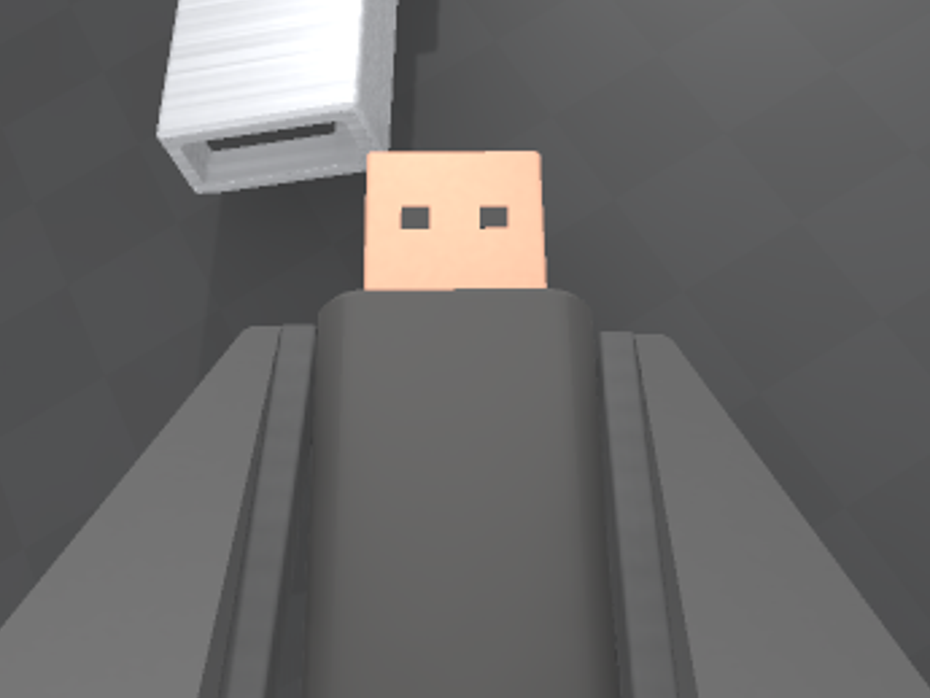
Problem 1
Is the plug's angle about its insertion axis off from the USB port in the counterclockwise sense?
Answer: No.

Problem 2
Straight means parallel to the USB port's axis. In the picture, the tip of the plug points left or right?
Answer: left

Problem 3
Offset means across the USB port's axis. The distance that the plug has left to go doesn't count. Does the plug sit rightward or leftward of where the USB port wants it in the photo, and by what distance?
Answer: Rightward, 13.0 mm

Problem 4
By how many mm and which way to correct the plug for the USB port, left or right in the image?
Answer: 13.0 mm left

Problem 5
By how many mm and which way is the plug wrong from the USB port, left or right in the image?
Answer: 13.0 mm right

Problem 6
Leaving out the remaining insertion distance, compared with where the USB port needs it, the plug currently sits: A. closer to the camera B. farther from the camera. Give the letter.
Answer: A
